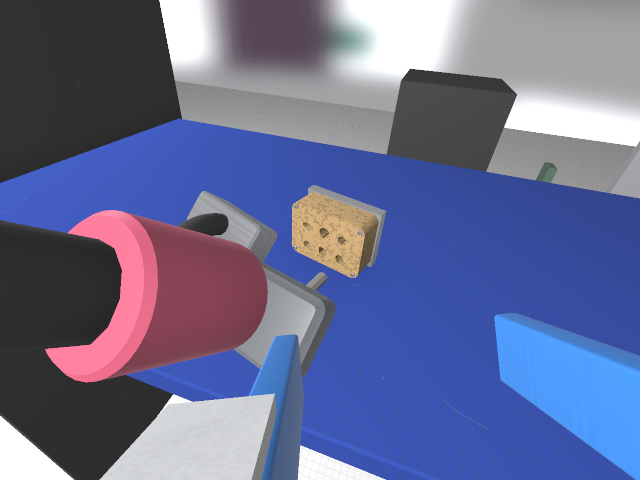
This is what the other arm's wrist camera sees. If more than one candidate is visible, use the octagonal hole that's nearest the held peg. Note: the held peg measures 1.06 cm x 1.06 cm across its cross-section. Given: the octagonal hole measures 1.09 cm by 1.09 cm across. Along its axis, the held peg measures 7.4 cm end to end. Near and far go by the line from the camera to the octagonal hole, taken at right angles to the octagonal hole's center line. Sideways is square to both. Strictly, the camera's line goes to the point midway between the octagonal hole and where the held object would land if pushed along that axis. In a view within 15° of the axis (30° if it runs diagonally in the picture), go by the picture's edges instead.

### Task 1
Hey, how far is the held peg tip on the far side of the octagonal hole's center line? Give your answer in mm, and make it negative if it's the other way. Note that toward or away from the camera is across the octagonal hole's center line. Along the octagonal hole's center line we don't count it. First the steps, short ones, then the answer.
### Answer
Tip at (323, 276), octagonal hole at (339, 259)
Gap along the axis ≈ 31.5 mm
Pushed straight in, it lands at (339, 260)
Its miss has a component of 1.1 px to the far side
Scale that way ≈ 0.63 px/mm
Offset = 1.1 / 0.63 = 1.7 mm
Answer: 1.7

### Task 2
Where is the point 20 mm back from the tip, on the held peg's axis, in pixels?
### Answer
(312, 287)

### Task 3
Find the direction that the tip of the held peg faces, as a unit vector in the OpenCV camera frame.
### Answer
[0.56, -0.46, 0.69]

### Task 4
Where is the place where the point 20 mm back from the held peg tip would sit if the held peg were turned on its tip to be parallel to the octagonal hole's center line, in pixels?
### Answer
(312, 287)
